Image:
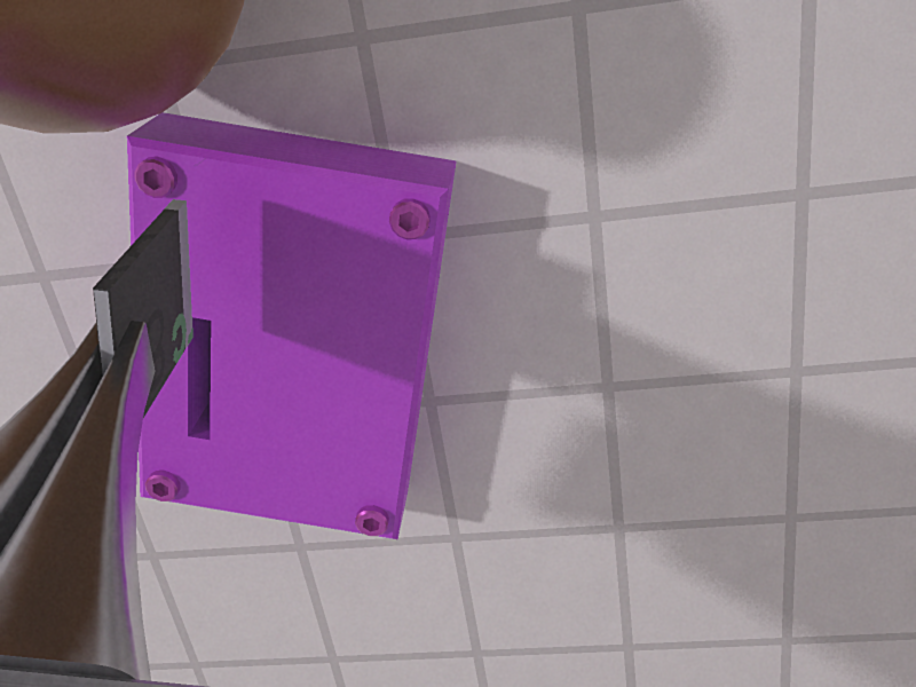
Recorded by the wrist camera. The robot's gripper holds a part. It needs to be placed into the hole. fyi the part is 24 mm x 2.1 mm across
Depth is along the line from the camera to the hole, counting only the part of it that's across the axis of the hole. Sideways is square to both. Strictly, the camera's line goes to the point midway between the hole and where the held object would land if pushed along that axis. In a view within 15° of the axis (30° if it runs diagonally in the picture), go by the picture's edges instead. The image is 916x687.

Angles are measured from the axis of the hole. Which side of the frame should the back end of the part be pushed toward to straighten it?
Left
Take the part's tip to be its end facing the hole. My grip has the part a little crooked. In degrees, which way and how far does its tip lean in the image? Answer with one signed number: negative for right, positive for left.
3°
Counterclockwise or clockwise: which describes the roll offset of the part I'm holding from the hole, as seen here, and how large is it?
Counterclockwise, 2°.
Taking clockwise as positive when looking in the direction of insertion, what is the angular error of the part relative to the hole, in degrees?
-2°
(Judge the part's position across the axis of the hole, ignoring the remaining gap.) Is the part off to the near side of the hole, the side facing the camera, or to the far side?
near
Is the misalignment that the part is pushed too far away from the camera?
No
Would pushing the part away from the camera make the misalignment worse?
No
